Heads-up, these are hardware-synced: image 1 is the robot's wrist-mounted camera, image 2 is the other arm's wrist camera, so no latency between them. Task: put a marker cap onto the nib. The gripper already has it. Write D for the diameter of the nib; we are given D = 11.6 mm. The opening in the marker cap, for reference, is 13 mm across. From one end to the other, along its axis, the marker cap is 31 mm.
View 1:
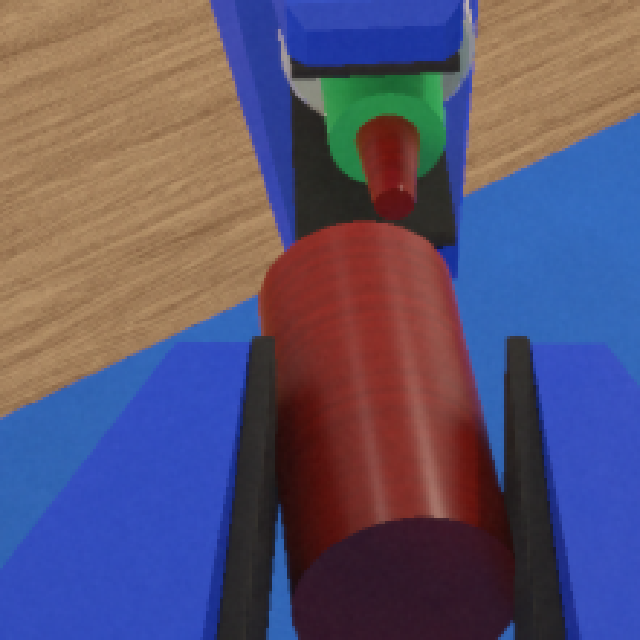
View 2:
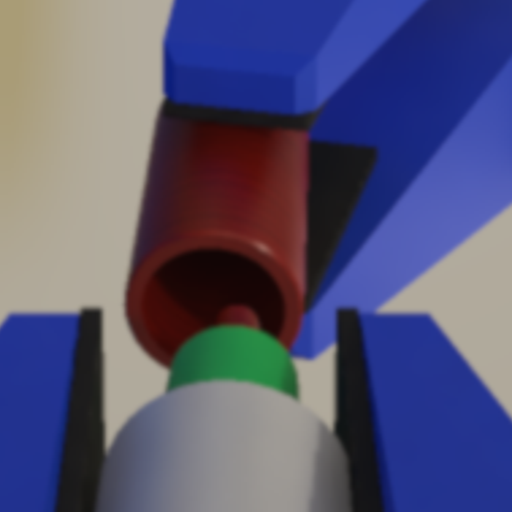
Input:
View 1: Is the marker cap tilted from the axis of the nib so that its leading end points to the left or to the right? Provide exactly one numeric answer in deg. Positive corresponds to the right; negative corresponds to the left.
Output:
-3.9

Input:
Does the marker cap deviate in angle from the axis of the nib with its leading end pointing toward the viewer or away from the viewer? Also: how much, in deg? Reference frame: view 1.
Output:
0.6° away

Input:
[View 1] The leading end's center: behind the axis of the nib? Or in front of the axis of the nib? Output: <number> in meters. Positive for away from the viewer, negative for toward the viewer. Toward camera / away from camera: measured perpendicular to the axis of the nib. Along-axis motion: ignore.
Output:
0.002

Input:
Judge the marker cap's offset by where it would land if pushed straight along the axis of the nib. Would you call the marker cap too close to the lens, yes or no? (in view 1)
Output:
No
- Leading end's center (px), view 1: [354, 296]
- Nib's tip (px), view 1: [394, 204]
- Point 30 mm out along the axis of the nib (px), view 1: [423, 480]
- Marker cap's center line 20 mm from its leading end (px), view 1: [387, 483]
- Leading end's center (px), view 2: [213, 309]
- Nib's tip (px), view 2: [237, 323]
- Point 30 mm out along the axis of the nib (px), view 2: [247, 157]
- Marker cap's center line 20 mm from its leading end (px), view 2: [225, 188]
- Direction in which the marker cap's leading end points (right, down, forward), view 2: [-0.06, 0.34, -0.94]
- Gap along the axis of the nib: 0.008 m
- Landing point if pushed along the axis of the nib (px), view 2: [208, 362]
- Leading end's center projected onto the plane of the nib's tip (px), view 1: [349, 228]

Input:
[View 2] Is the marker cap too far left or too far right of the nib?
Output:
left

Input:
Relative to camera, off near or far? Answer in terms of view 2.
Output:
Far

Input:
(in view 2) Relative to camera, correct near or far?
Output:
Near
